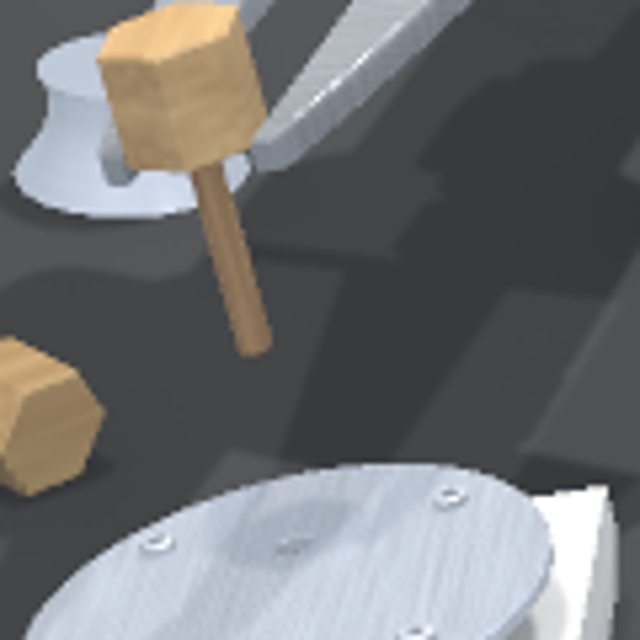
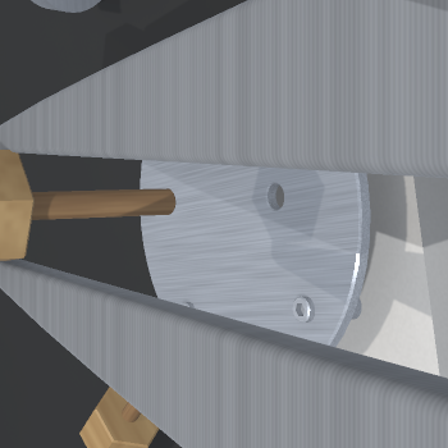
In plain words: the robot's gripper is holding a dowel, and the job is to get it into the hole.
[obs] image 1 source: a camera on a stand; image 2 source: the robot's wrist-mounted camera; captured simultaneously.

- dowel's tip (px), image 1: (256, 348)
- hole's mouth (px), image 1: (294, 545)
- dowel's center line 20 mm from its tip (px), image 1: (217, 211)
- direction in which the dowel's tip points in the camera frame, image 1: [0.22, 0.88, 0.42]
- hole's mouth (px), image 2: (274, 196)
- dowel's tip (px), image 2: (169, 201)
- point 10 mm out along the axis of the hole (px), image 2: (230, 198)
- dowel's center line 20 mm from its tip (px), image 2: (64, 205)
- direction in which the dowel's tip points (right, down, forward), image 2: [0.92, 0.00, 0.39]
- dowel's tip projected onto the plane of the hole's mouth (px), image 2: (293, 197)
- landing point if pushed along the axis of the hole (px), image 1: (306, 526)
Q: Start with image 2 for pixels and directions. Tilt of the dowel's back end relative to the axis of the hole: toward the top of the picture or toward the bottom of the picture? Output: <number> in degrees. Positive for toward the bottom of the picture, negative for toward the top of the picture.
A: 0
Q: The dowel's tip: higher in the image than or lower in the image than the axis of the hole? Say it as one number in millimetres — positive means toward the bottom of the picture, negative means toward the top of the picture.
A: 0.3
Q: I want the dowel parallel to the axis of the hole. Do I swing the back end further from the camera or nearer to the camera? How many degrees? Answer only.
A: 1° nearer
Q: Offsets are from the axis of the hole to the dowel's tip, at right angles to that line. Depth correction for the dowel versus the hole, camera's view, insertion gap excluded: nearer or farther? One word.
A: farther
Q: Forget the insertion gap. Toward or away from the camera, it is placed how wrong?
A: Too much toward the camera
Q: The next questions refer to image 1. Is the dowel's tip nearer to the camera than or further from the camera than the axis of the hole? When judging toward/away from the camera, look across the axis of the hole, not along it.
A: further
